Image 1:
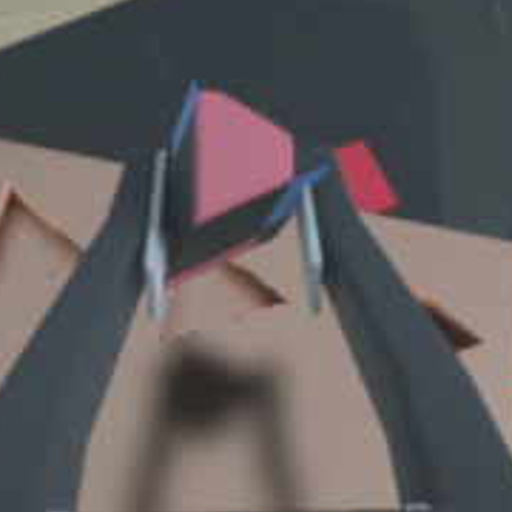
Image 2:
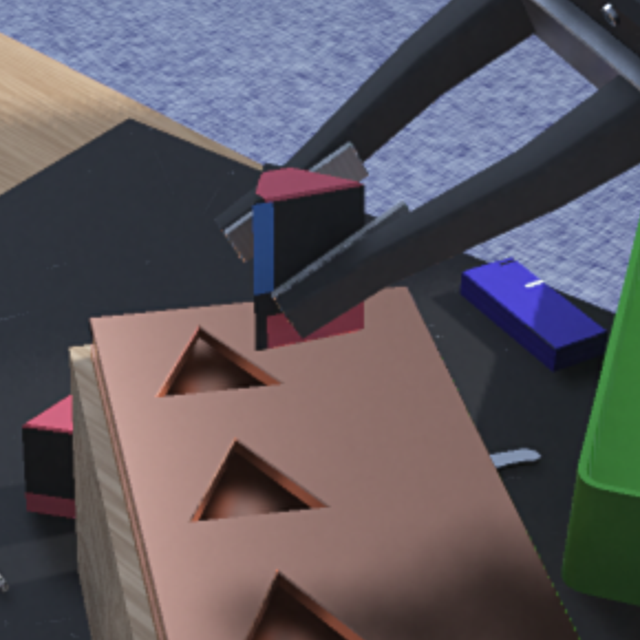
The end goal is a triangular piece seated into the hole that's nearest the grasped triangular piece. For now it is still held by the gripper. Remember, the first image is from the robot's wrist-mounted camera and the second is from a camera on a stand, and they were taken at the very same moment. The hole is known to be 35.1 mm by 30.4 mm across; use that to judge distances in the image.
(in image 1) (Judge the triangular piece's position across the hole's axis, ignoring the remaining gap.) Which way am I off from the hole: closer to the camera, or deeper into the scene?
Closer to the camera.
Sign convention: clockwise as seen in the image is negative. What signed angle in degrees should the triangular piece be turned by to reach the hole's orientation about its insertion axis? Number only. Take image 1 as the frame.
-13
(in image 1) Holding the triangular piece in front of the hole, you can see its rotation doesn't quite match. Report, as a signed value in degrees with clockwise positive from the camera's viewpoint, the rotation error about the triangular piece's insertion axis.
-13 degrees
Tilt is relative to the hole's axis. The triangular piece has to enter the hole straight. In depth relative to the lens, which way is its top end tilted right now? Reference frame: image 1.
Toward the lens
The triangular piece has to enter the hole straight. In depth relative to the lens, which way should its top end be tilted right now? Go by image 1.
Away from the lens
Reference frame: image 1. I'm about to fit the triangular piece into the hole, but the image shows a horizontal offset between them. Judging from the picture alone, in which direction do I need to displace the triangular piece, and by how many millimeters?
Right, 3 mm.
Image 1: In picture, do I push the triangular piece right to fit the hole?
Yes
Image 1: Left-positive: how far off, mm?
3 mm
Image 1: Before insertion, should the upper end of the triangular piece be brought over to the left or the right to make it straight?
left
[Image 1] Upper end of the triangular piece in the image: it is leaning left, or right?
right
